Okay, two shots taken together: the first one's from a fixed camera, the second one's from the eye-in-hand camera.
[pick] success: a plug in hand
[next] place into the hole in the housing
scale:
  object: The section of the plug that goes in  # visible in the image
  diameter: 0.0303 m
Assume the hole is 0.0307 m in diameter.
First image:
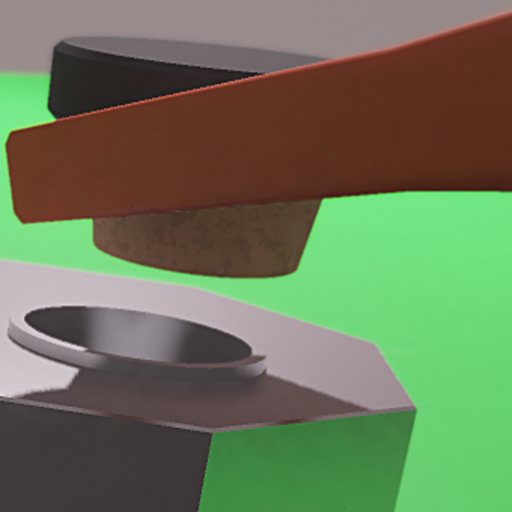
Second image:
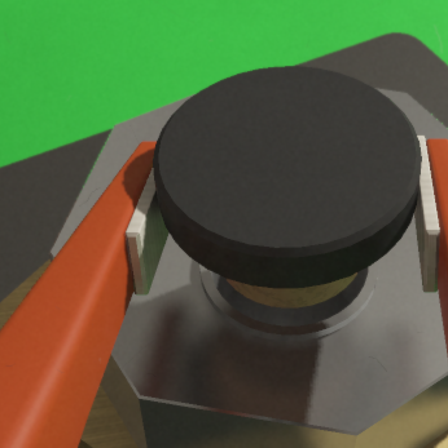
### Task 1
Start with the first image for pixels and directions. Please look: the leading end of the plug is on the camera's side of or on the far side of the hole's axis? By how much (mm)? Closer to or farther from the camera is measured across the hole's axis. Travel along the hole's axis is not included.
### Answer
3.7 mm to the camera's side

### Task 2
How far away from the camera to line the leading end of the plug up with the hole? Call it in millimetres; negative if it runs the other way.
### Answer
3.7

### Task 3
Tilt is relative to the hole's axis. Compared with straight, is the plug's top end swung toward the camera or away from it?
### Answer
The top end is swung toward the camera.

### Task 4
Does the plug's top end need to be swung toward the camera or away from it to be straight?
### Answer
The top end needs to be swung away from the camera.

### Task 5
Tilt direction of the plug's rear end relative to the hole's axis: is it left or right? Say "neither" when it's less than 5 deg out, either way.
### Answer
neither
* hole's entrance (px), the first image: [137, 332]
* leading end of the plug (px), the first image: [194, 254]
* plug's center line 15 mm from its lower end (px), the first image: [212, 136]
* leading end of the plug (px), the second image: [291, 246]
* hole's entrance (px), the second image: [289, 259]
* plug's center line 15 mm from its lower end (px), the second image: [289, 189]
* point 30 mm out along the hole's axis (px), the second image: [295, 148]
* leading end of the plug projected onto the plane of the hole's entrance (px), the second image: [289, 287]
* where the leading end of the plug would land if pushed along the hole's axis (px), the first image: [178, 345]
